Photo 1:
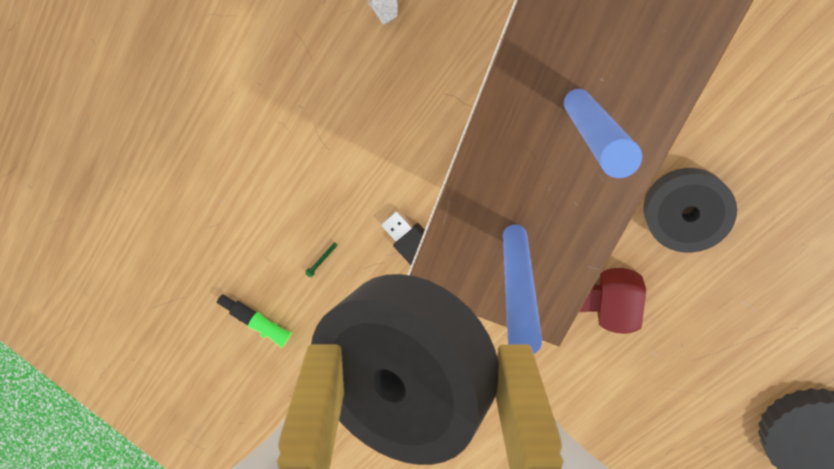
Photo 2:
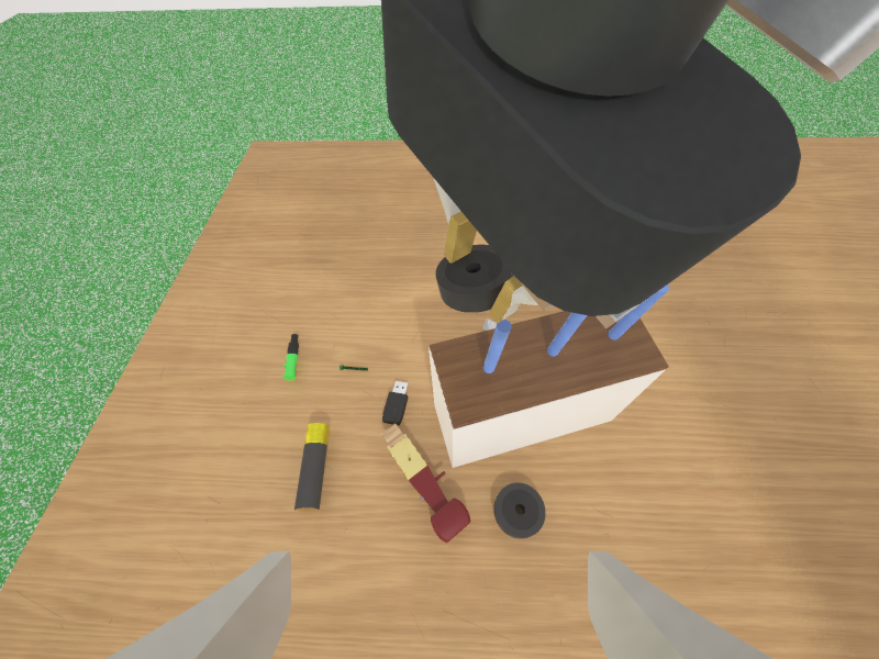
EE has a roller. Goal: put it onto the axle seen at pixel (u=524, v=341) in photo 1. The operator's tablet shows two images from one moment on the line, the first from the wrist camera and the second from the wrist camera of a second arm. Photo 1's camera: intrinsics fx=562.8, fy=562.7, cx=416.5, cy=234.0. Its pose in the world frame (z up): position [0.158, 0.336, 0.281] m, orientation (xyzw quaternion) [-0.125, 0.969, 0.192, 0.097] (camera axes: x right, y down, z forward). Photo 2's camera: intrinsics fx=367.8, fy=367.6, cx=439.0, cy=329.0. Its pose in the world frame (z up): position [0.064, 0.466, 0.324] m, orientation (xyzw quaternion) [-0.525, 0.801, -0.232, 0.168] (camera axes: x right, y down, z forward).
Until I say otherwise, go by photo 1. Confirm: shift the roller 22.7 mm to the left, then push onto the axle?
No. That move goes the wrong way. Tilt the roller's tail end 20° to the right, pivoting on its leading end. Move the roller 22.7 mm to the right. Then slide it straight on.
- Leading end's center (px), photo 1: (417, 352)
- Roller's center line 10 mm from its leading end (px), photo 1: (394, 379)
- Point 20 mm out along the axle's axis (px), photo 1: (530, 403)
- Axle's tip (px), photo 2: (504, 325)
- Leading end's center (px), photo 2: (476, 287)
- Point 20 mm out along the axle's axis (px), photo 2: (511, 305)
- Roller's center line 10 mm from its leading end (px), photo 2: (474, 271)
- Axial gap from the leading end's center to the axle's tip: 6.2 mm
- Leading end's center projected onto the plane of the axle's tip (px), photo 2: (475, 293)
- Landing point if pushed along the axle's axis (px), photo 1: (420, 335)

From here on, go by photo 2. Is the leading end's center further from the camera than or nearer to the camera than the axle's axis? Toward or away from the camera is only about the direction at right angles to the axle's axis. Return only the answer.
Further

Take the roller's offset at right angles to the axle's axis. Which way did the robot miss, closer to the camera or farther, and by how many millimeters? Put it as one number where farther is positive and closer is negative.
+14.1 mm

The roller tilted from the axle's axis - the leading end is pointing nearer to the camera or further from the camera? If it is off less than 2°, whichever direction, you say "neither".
Nearer

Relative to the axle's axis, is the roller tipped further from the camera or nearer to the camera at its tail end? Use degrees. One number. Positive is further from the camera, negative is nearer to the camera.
12
